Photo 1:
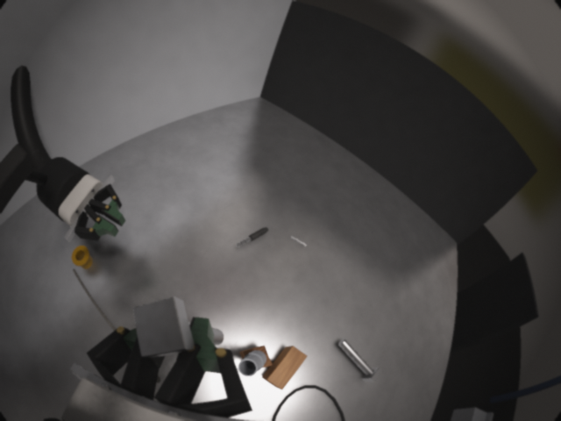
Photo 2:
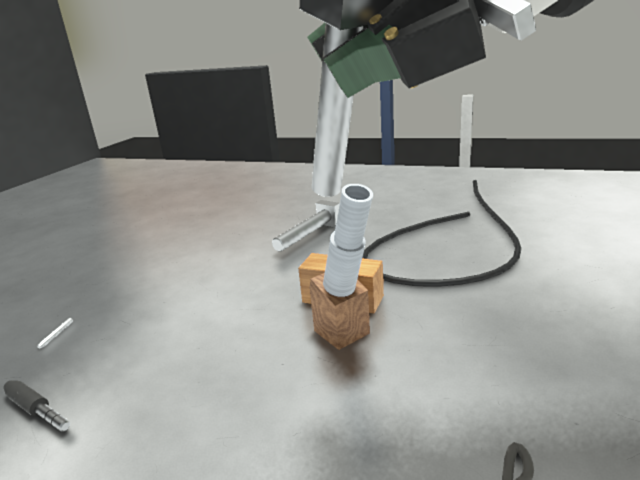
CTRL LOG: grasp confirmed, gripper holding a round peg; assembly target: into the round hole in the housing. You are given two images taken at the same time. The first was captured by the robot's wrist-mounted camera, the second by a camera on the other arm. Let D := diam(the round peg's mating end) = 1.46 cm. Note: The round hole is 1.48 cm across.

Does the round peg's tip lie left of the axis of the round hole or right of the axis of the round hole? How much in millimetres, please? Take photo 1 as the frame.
24.0 mm left
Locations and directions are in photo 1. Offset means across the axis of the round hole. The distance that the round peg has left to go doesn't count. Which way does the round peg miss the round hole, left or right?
left
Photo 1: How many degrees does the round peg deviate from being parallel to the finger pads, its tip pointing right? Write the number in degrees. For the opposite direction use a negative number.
+2
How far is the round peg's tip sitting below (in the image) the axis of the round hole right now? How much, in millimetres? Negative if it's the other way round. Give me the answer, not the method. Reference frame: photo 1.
-28.3
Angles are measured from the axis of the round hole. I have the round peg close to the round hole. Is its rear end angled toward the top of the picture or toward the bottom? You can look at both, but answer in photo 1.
Top
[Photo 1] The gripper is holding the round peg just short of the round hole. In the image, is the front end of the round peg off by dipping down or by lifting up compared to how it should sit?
down
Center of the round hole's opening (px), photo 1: [247, 367]
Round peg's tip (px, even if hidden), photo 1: [216, 336]
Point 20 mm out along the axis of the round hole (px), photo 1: [243, 371]
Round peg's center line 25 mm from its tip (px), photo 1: [205, 335]
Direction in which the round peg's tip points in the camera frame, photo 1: [0.03, 0.57, 0.82]
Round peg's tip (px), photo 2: [326, 189]
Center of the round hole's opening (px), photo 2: [357, 192]
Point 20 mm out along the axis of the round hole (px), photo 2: [363, 162]
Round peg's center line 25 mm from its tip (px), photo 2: [331, 145]
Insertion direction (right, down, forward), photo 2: [-0.11, 0.76, 0.64]
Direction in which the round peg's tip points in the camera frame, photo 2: [-0.08, 0.75, 0.66]
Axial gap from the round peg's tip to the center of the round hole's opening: 20.8 mm
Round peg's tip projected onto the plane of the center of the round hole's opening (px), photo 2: [321, 222]
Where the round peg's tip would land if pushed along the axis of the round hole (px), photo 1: [222, 336]
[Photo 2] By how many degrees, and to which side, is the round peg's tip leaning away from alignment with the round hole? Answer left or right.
2 degrees, right
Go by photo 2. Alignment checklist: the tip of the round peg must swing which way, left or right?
left
